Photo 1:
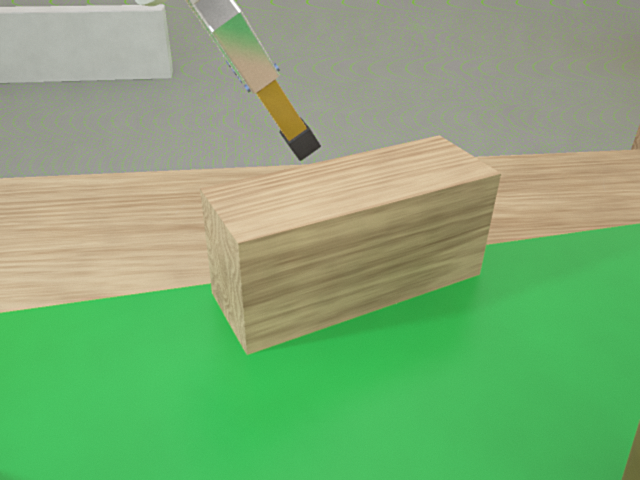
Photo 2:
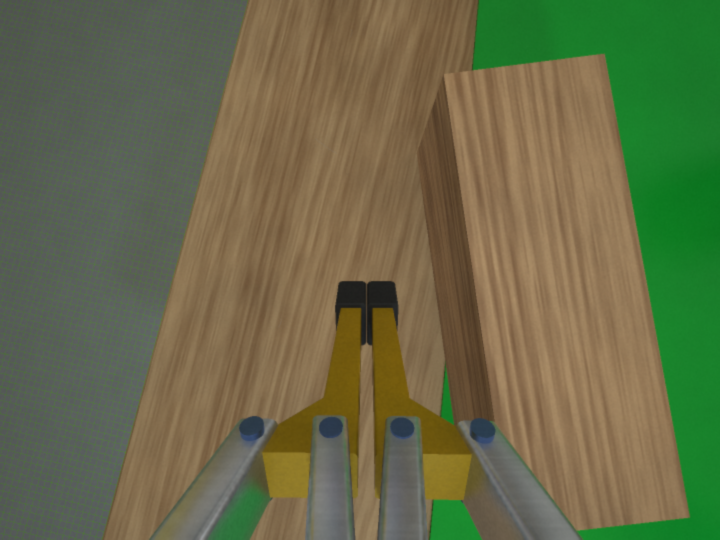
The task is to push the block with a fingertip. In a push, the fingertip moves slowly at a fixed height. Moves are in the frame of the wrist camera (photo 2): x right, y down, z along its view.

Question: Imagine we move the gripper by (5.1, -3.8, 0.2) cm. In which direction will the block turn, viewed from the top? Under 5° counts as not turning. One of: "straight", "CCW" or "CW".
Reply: CW
